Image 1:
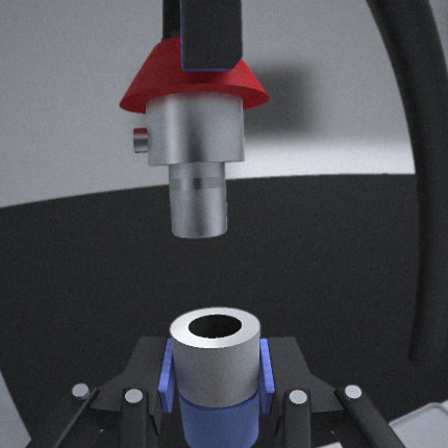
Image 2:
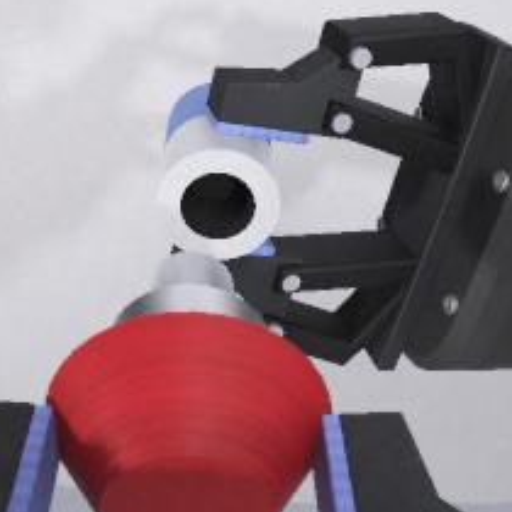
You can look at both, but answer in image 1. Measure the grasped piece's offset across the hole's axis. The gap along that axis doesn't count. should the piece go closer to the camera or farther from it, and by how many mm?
closer to the camera, 4.6 mm
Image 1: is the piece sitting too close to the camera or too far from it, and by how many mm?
too far from the camera, 4.6 mm
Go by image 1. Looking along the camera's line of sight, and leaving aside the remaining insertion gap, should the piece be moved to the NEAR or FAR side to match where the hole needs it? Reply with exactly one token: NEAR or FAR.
NEAR
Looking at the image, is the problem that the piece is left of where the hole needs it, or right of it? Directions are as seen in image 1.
It's left of it.
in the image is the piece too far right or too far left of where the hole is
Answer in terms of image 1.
too far left
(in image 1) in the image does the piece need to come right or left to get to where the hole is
right
